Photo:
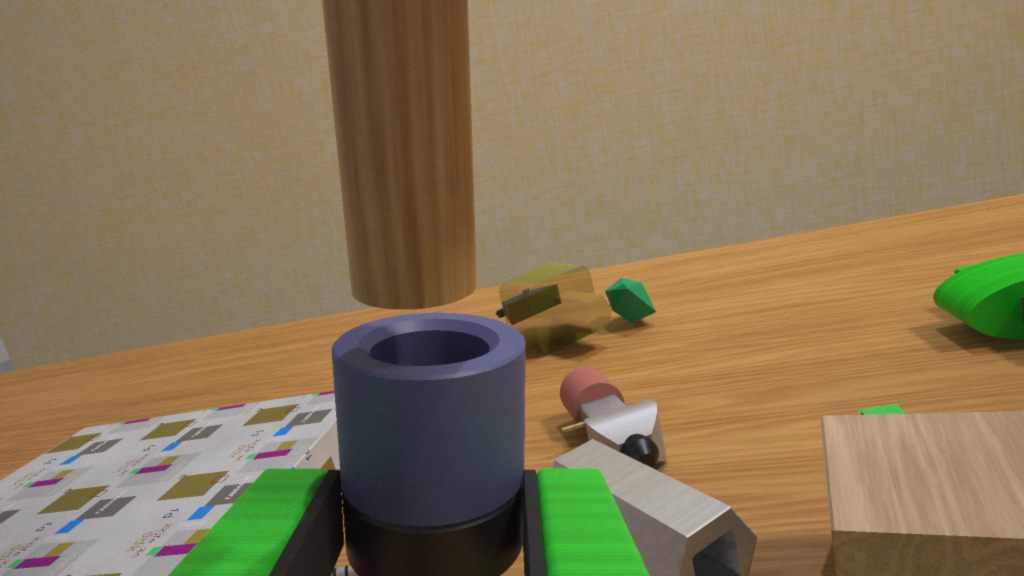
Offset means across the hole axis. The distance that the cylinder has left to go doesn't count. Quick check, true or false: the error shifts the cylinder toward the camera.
True

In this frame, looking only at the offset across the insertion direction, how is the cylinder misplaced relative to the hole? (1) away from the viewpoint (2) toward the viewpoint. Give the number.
2

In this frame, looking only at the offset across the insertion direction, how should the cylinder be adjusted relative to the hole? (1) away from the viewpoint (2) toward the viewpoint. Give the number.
1

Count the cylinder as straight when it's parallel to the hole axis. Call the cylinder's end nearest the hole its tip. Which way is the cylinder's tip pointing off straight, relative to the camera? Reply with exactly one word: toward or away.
away

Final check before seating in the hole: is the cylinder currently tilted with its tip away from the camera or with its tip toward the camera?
It is tilted with its tip 4.7° away from the camera.

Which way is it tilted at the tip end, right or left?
right

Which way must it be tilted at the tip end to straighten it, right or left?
left

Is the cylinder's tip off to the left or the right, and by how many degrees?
The right, 1.5°

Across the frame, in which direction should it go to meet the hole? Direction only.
right

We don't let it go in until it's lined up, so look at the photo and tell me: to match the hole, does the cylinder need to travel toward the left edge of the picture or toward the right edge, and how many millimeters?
Toward the right edge, 1.8 mm
